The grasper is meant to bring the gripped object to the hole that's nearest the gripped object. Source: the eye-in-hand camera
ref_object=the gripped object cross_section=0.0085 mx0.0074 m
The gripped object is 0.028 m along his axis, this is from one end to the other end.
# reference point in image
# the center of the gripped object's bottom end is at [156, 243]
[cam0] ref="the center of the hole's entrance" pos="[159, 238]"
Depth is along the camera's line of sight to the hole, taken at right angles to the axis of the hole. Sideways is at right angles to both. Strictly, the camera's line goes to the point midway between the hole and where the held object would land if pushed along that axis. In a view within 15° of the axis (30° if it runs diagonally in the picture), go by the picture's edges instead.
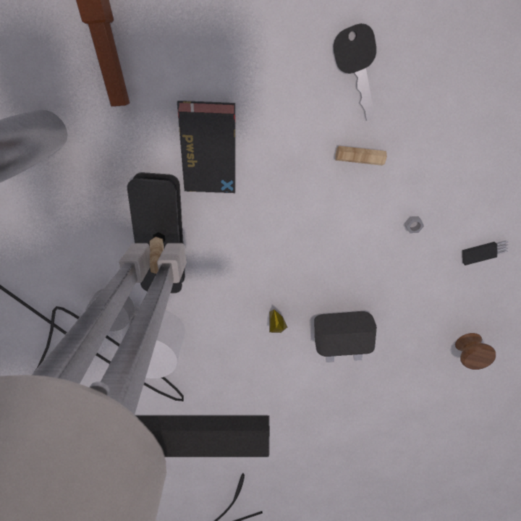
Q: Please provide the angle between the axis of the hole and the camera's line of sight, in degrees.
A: 33°

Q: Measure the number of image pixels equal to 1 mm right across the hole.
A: 1.6

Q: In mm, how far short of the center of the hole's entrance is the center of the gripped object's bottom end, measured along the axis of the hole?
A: 6 mm

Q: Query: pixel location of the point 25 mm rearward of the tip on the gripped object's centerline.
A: [157, 265]

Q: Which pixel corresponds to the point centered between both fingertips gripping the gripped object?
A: [159, 253]

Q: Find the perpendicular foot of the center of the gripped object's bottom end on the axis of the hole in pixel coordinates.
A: [156, 243]

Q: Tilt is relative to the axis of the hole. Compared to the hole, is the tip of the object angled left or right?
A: Left.

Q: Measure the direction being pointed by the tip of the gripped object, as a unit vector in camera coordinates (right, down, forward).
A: [-0.25, -0.54, 0.80]

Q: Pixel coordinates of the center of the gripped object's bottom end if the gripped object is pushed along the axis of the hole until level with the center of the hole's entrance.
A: [159, 238]

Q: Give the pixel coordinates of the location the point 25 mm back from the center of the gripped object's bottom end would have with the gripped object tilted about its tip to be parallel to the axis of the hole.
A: [145, 265]

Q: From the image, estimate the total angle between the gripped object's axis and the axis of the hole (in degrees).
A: 15°
